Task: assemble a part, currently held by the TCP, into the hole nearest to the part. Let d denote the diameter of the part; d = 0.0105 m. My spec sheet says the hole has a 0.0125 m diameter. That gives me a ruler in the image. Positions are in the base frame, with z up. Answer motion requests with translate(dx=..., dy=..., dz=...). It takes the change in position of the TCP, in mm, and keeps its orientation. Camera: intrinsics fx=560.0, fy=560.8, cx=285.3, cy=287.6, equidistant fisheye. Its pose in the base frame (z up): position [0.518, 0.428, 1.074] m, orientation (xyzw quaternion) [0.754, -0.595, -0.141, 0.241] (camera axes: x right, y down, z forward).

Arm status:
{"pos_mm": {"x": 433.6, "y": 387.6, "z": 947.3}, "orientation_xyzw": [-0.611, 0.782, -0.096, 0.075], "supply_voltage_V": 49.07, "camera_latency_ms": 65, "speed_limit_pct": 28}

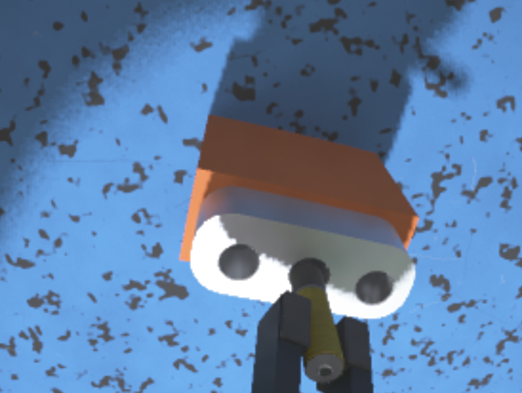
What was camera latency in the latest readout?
65 ms

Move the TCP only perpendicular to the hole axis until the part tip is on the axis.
translate(dx=0.4, dy=-0.9, dz=0.0)
